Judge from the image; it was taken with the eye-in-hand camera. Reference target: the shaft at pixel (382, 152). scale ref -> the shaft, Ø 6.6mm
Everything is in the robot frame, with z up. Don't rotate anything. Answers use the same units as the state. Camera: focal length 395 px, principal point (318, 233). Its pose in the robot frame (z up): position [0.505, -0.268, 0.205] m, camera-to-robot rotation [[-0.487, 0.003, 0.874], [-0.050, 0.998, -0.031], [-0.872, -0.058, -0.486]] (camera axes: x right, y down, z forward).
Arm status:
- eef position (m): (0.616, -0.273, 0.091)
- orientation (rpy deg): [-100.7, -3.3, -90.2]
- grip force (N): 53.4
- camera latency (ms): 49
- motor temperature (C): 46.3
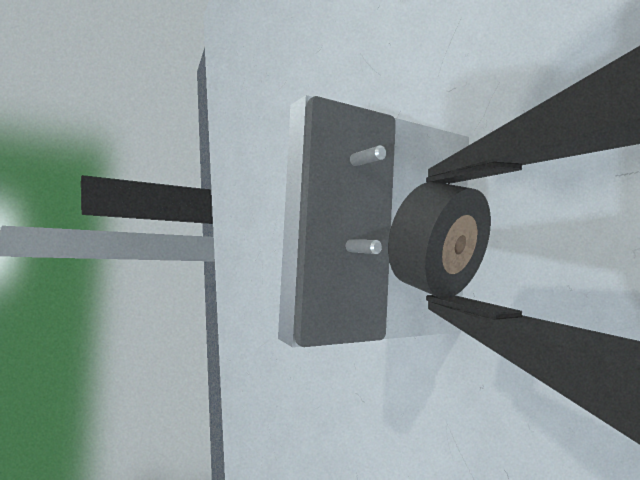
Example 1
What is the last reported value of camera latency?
49 ms
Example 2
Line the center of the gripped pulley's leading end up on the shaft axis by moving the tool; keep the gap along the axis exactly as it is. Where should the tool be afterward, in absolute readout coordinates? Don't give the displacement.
(0.616, -0.311, 0.088)
